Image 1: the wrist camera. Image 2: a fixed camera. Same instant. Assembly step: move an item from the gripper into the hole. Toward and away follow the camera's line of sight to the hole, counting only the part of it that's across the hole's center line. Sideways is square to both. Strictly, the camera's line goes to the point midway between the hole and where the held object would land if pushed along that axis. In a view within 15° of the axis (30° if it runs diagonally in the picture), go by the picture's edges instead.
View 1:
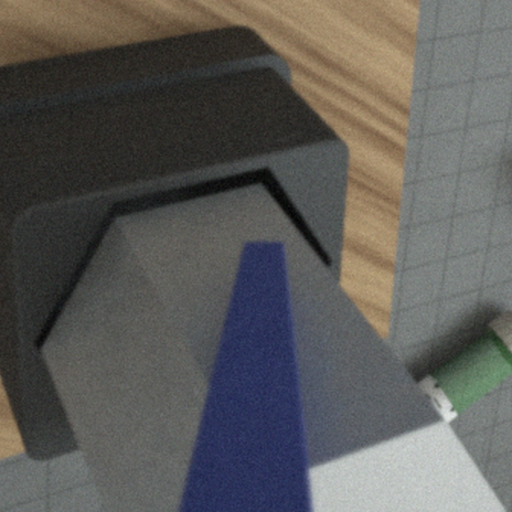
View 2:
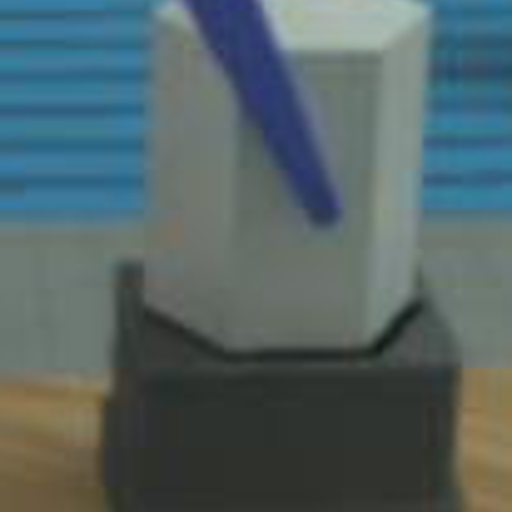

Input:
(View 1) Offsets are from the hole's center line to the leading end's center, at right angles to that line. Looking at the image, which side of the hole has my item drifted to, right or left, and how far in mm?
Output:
Left, 1 mm
